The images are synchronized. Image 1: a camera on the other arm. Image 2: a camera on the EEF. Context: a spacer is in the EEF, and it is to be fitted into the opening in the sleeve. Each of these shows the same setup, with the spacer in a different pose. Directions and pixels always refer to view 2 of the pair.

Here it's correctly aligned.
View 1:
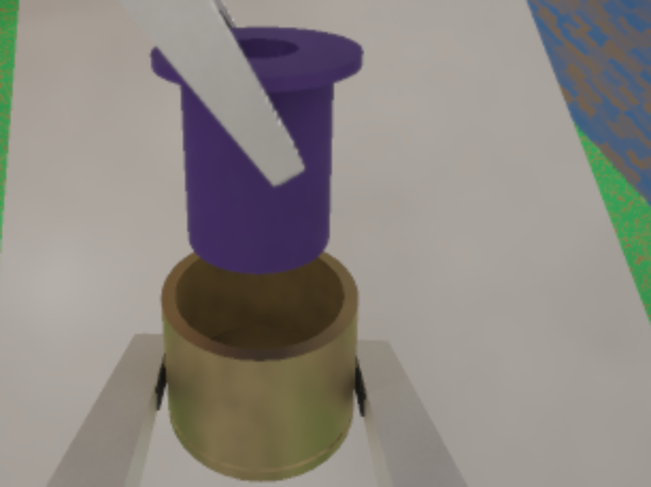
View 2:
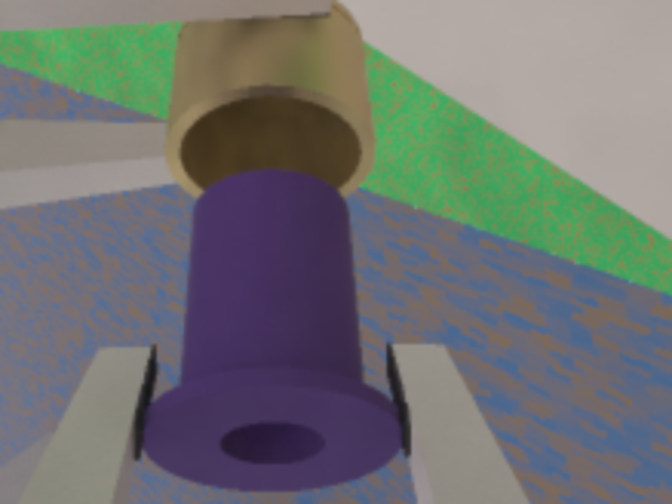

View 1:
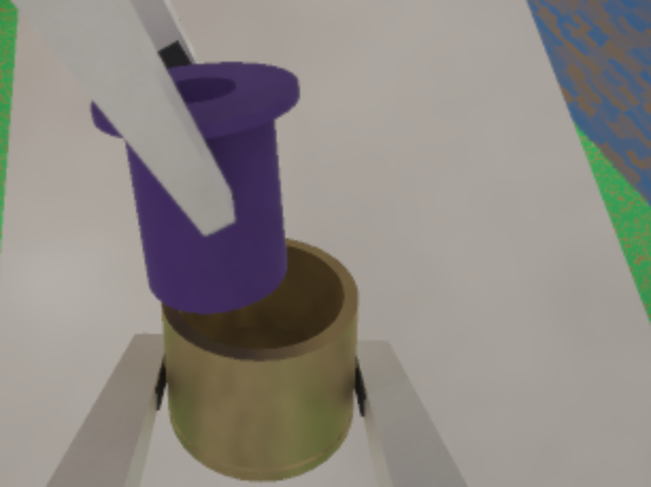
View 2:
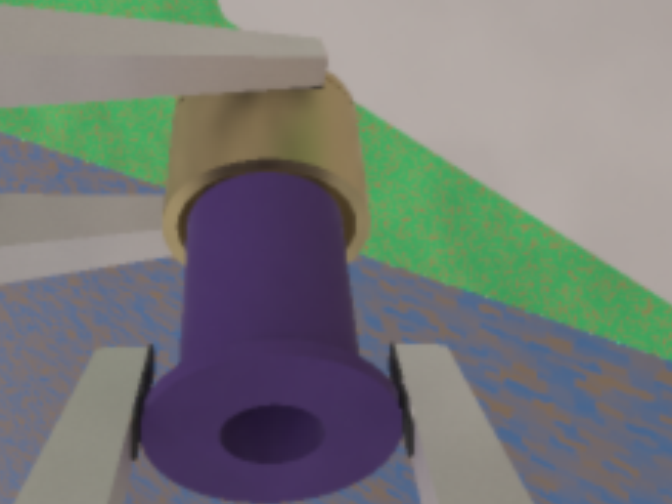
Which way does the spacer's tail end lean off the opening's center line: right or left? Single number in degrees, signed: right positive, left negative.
1
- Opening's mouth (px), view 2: (266, 229)

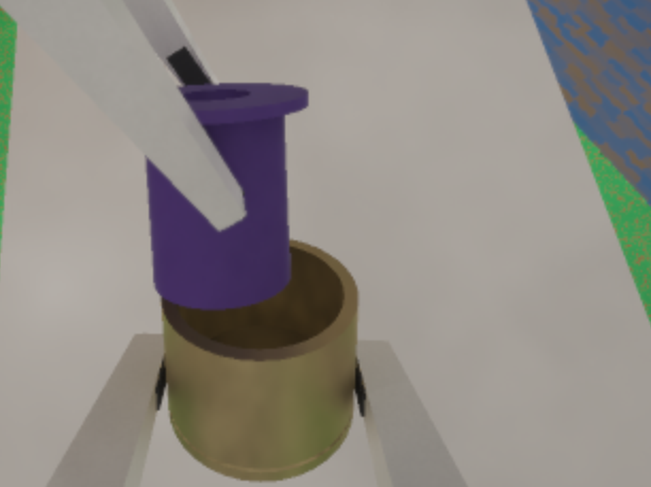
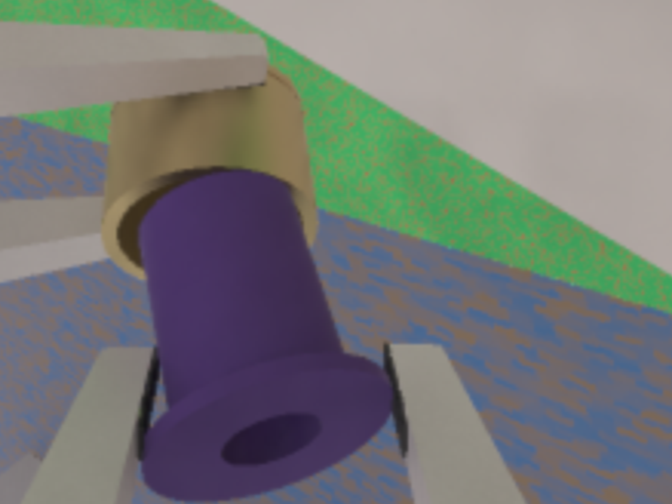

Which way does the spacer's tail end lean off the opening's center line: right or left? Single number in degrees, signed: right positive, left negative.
10
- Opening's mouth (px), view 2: (210, 233)

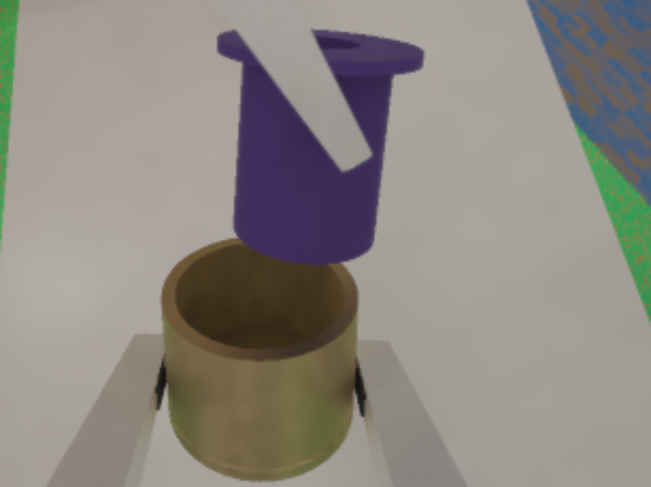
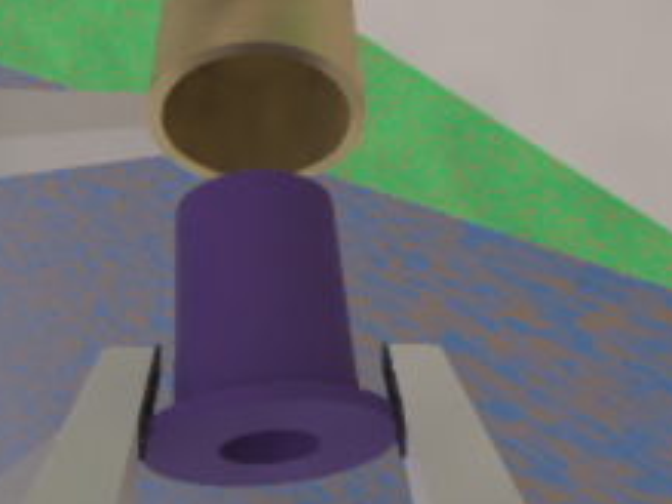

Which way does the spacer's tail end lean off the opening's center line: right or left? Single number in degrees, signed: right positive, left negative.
4
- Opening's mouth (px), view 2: (256, 120)

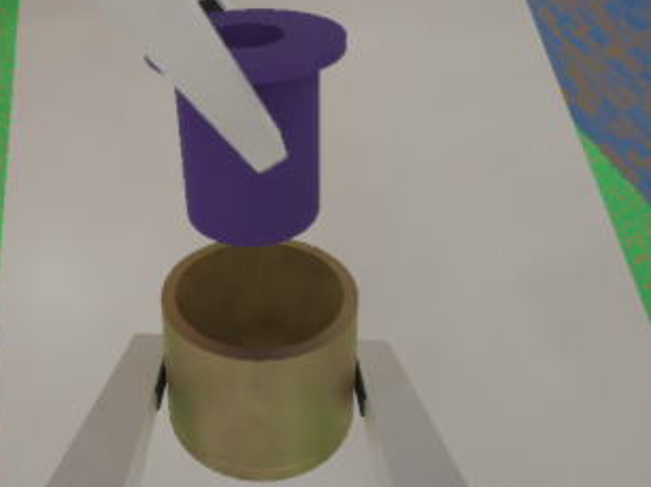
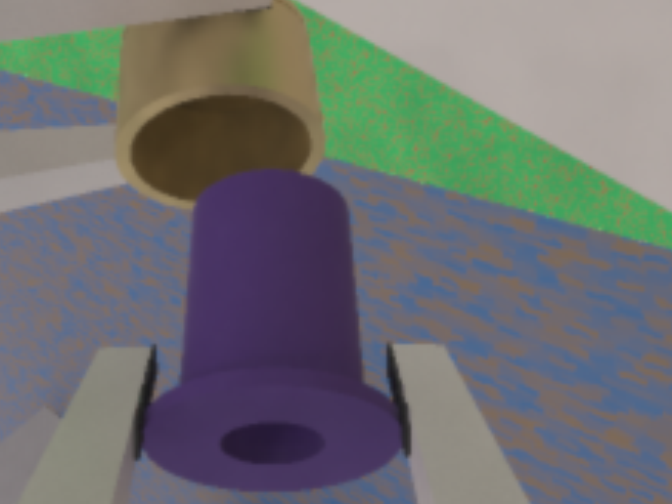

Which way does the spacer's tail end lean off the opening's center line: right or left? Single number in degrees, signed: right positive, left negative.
-5
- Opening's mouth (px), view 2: (221, 152)

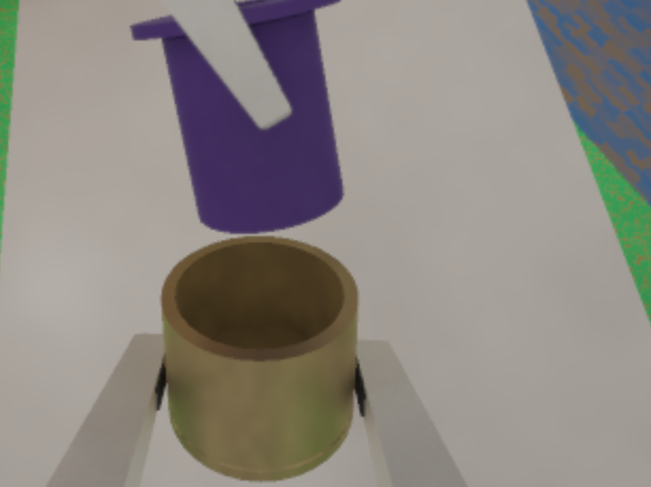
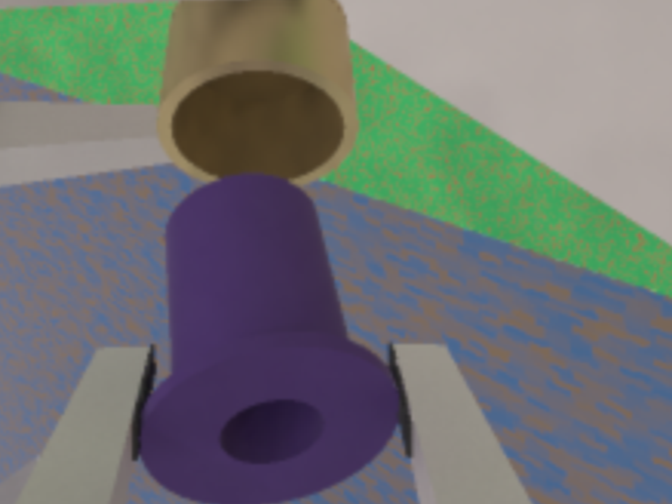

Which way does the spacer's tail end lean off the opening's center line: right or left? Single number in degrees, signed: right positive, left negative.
8
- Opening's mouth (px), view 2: (257, 130)
